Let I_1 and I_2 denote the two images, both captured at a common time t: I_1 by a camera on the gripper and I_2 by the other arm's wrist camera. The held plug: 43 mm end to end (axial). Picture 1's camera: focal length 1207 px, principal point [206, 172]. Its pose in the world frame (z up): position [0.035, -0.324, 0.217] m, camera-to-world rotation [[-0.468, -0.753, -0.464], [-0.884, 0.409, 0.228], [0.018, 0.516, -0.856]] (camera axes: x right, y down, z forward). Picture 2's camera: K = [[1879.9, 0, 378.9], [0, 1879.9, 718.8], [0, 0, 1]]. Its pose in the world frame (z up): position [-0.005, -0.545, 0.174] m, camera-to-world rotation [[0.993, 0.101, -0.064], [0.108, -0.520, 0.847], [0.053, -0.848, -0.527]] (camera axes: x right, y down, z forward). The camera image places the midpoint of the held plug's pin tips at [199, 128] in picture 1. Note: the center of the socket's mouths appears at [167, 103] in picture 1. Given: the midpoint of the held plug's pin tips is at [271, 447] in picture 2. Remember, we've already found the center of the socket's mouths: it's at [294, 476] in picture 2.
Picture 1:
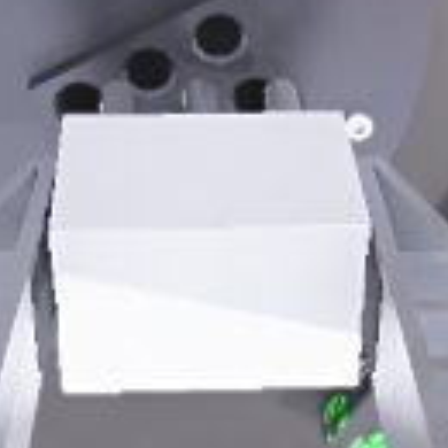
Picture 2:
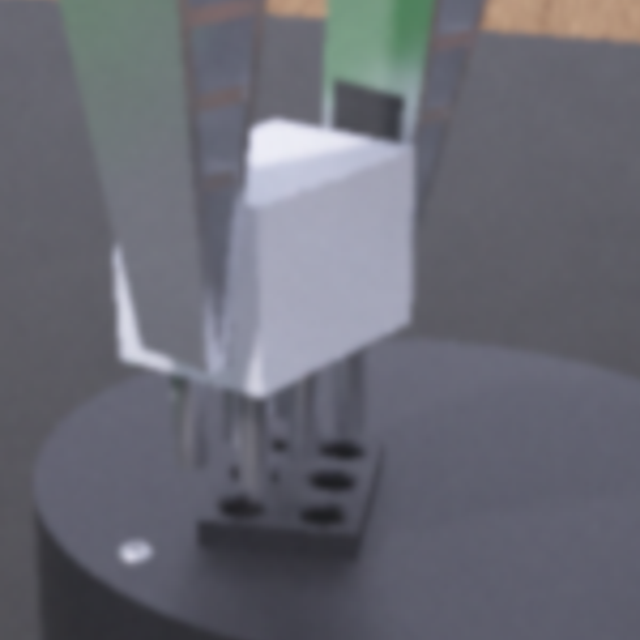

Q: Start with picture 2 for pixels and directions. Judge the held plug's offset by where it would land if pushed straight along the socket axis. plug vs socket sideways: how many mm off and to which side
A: 3.6 mm, left

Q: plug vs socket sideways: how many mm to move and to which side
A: 3.6 mm, right

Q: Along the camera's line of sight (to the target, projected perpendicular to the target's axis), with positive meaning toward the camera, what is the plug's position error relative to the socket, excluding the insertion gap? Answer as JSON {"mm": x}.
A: {"mm": 3.3}

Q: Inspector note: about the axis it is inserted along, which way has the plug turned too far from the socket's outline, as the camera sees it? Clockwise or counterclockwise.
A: clockwise

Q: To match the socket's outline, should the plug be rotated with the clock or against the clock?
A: against

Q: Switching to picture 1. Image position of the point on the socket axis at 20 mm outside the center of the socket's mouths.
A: [166, 170]

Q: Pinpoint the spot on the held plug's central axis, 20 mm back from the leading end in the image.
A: [203, 203]

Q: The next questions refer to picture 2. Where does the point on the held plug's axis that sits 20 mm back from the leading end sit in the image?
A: [269, 320]

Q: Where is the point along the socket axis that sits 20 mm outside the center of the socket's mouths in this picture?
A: [298, 353]

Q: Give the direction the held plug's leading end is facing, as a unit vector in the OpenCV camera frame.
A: [-0.01, 0.85, 0.52]

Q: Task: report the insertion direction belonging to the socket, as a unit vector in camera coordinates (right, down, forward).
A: [-0.05, 0.85, 0.53]

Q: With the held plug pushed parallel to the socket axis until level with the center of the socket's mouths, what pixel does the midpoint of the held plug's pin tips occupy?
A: [270, 484]

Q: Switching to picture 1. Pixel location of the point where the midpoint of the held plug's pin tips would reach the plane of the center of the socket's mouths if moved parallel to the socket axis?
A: [198, 108]

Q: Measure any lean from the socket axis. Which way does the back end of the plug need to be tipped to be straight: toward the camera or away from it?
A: The back end needs to be tipped toward the camera.
